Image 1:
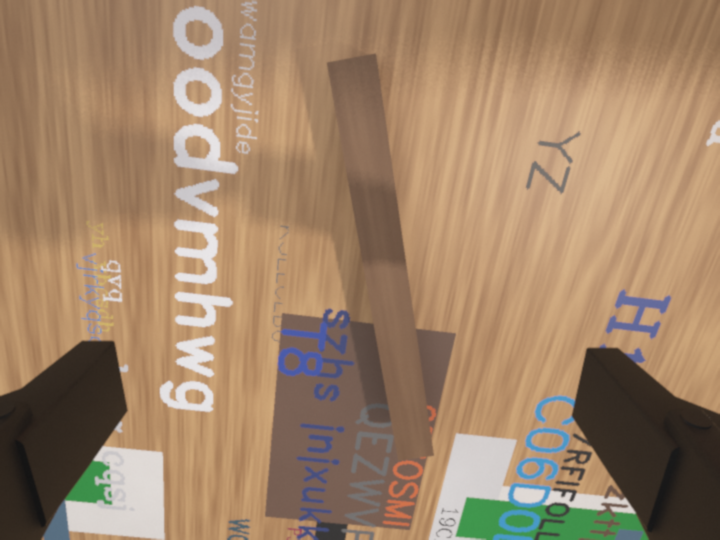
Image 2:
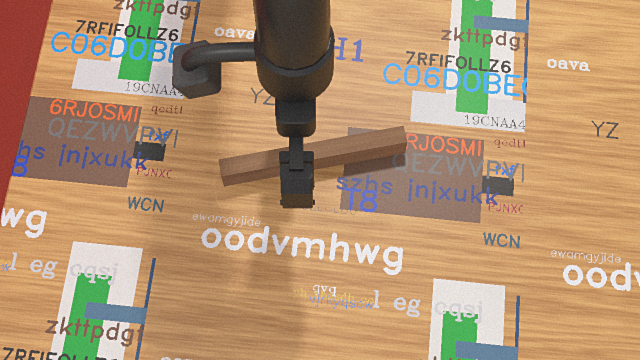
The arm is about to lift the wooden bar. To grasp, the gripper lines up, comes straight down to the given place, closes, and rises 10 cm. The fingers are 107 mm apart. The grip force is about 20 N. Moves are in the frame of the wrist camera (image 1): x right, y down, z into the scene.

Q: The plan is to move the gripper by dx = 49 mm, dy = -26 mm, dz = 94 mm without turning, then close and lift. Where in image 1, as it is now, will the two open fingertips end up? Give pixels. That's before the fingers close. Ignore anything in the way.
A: [345, 266] and [593, 270]

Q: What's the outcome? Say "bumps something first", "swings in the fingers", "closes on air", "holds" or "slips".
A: holds
